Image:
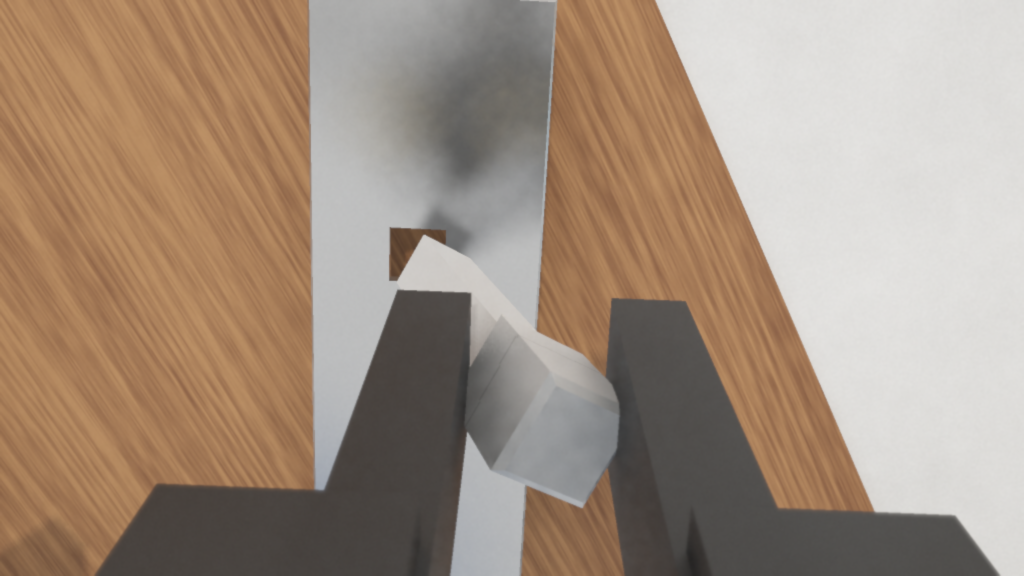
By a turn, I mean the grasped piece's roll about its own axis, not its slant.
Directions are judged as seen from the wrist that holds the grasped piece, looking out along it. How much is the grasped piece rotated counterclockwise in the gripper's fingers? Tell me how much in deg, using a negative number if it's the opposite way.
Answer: -30
